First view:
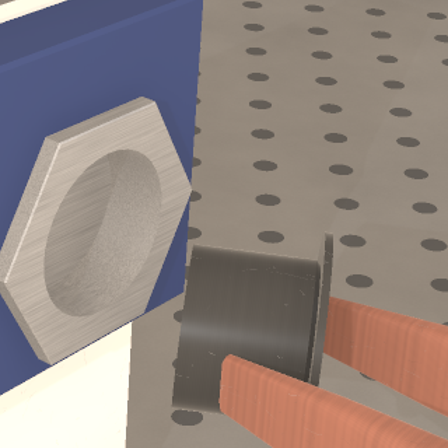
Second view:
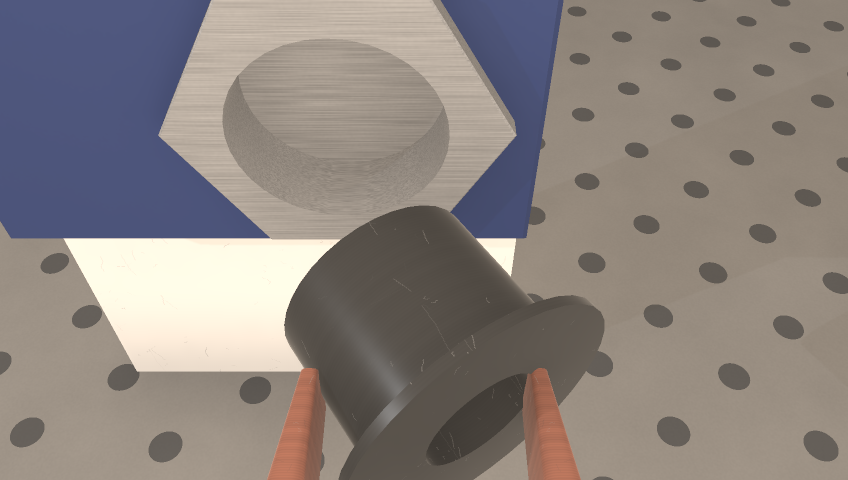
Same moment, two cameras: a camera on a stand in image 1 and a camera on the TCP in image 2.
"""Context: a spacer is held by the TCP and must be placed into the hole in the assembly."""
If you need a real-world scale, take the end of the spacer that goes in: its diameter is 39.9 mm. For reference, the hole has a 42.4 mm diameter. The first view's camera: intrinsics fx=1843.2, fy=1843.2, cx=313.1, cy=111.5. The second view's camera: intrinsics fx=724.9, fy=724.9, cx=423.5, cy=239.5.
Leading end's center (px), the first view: (183, 325)
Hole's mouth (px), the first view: (104, 233)
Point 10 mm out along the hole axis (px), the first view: (136, 247)
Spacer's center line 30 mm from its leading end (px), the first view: (306, 341)
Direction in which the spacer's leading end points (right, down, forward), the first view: [-0.99, -0.13, -0.03]
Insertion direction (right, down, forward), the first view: [-0.81, -0.30, 0.50]
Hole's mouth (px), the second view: (337, 136)
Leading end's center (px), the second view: (378, 286)
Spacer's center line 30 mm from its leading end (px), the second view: (471, 406)
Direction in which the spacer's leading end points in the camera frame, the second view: [-0.56, -0.65, 0.52]
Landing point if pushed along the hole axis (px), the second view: (382, 213)
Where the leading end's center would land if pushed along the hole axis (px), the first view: (121, 297)
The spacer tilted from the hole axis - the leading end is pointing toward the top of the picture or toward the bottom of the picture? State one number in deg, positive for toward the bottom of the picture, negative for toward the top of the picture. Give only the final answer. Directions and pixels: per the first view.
17
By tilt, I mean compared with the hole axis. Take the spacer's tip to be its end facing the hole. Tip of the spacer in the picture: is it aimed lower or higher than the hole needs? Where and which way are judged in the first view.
lower
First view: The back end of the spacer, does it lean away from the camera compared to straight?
Yes
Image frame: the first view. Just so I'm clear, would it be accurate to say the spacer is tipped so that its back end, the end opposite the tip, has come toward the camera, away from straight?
No
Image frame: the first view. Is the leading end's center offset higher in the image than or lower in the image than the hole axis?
Lower
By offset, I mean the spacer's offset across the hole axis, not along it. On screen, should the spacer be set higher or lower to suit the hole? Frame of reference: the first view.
higher
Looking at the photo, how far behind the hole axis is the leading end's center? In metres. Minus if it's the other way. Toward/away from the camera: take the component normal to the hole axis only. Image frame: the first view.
0.018
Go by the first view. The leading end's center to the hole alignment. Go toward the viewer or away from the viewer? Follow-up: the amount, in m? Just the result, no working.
Toward, 0.018 m
